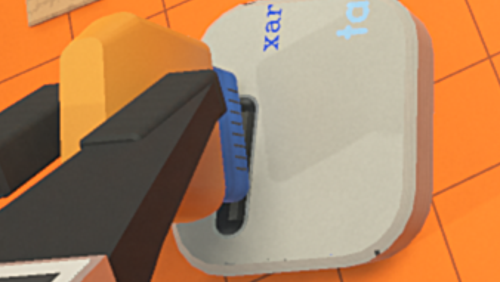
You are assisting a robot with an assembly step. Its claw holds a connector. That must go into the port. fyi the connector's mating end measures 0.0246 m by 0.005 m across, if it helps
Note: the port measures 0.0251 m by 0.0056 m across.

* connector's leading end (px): (230, 134)
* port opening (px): (236, 163)
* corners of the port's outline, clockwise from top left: (229, 99), (257, 96), (243, 233), (213, 235)
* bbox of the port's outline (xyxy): [213, 96, 257, 235]
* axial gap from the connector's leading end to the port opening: 3.5 mm
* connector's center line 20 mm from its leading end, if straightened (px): (160, 121)
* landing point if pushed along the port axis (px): (240, 136)
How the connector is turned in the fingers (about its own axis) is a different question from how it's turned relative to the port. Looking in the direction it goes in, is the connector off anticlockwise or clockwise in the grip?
anticlockwise
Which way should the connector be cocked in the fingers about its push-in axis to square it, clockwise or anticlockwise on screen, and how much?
clockwise, 13.1°
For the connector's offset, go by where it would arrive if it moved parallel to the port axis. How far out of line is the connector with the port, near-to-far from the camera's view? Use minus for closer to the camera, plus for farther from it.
+0.8 mm
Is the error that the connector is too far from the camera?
Yes
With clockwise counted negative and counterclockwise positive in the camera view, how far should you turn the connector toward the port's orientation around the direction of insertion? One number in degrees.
-13.1°
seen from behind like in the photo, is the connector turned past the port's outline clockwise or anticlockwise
anticlockwise
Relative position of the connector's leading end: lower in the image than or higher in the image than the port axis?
higher
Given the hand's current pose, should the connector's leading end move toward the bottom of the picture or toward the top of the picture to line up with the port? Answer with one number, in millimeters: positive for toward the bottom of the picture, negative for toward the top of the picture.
+5.0
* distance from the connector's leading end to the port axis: 5.0 mm
